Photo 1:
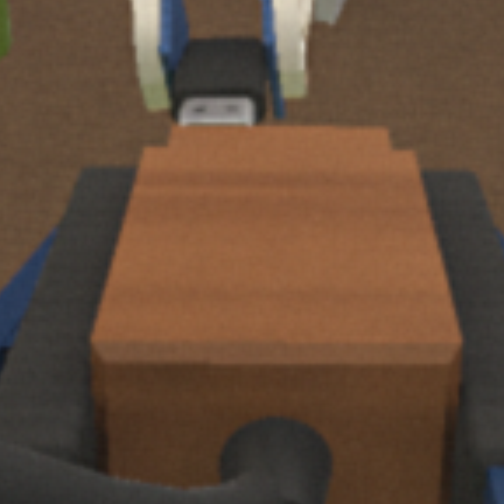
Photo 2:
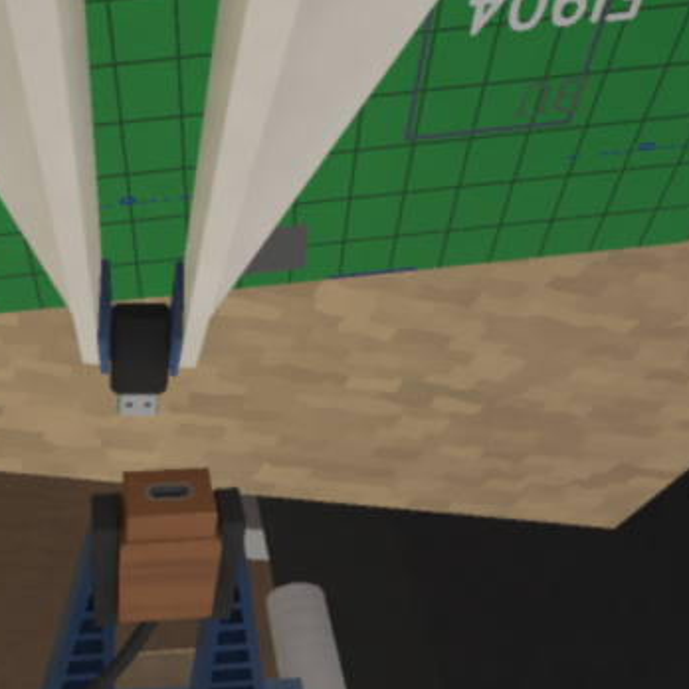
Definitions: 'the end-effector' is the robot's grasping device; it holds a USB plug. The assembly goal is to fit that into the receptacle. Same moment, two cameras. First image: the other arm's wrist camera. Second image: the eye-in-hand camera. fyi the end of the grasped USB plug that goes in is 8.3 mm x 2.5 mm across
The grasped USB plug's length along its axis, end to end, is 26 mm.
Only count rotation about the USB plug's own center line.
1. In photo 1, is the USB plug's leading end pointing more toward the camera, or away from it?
Toward

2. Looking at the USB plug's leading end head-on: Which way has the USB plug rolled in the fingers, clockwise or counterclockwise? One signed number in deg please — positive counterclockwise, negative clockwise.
-4
